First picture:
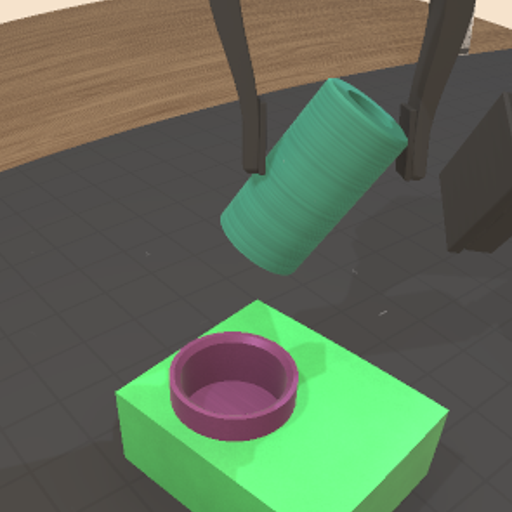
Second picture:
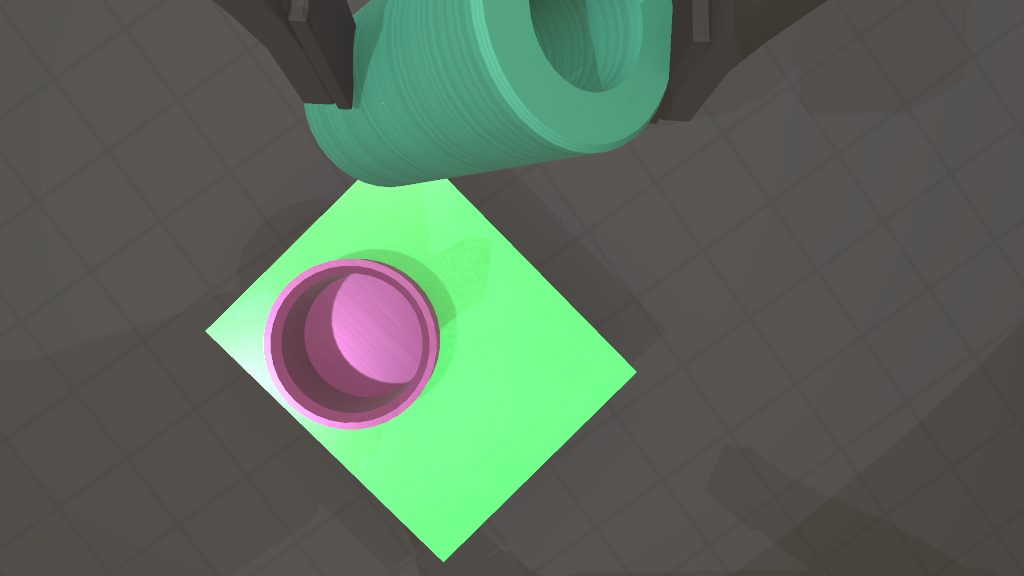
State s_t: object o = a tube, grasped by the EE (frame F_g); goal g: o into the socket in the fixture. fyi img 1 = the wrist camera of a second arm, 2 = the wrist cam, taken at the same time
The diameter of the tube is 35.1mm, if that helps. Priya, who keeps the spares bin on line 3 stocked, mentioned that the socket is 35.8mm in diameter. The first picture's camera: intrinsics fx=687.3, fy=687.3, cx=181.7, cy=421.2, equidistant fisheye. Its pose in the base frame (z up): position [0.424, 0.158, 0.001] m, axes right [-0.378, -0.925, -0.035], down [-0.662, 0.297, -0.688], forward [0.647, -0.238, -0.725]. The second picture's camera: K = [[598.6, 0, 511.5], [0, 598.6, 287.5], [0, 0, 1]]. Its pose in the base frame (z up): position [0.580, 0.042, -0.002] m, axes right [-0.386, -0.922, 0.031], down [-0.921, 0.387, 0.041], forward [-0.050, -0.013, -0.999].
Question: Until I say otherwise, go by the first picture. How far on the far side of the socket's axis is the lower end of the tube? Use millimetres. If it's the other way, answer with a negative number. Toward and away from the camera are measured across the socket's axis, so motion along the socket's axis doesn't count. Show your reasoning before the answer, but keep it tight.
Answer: The first picture: tip at (259, 241), socket at (233, 372)
The second picture: tip at (384, 106), socket at (350, 344)
Let g be the gap along the axis, d the offset away from the first picture's camera, and s the offset to the right in the first picture
s ≈ 7.5 mm
In the first picture it looks 50.0 mm out along the axis: 0.74 g + 0.67 d - 0.01 s = 50.0
In the second picture it looks -41.7 mm across the axis (down is positive): -0.83 d + 0.56 s = -41.7
Solving: g = 17.6 mm, d = 55.3 mm
Final answer: 55.3
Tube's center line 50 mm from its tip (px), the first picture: (341, 143)
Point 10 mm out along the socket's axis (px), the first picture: (234, 349)
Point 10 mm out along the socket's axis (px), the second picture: (340, 350)
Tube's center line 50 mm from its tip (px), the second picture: (516, 47)
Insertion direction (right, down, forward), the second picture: [-0.03, -0.04, 1.00]
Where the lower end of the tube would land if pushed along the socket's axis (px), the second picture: (397, 124)
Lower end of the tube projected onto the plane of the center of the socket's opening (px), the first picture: (257, 278)
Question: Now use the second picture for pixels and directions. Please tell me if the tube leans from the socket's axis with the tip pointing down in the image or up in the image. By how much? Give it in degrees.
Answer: Up, 2°
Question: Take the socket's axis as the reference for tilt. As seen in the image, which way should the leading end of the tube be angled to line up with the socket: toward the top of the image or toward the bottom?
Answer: bottom
